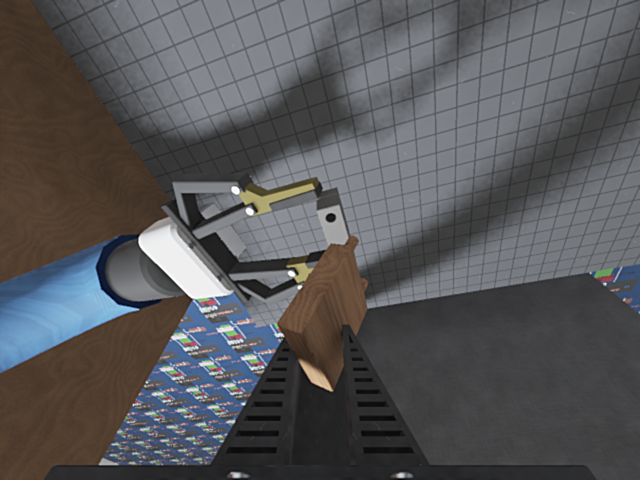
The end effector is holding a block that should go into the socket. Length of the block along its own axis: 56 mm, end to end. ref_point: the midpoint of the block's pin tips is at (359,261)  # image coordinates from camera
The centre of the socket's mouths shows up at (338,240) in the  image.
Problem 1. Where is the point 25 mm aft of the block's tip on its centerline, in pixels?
(339,298)
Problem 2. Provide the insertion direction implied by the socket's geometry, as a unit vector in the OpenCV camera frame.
[0.00, -0.57, 0.82]
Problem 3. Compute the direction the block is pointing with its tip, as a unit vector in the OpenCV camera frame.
[0.45, -0.62, 0.64]
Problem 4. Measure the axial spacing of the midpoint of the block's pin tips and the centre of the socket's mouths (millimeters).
12.1
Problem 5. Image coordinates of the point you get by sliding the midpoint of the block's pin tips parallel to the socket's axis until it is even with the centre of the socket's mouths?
(356,247)
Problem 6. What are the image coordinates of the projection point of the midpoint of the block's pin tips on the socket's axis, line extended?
(339,254)
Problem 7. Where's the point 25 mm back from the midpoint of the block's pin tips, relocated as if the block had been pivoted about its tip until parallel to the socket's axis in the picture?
(366,298)
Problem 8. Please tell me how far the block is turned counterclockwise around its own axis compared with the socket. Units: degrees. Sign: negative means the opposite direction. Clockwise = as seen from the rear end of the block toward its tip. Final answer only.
-2
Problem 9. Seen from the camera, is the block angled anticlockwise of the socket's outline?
No
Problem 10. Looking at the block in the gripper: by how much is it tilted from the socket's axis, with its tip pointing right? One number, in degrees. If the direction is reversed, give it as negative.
28
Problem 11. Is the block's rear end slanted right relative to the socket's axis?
no
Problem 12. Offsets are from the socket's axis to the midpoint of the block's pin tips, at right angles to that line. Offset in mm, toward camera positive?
-6.5 mm
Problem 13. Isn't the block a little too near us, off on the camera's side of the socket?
No
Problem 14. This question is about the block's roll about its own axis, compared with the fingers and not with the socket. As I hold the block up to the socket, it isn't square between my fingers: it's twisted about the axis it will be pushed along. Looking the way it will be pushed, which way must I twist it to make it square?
Clockwise
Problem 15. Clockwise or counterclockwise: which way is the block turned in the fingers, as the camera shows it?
counterclockwise
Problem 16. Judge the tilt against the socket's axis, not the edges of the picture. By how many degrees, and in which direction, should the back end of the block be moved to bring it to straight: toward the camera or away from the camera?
4°, toward the camera
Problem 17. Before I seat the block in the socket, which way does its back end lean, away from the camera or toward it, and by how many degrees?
Away from the camera, by 4 degrees.
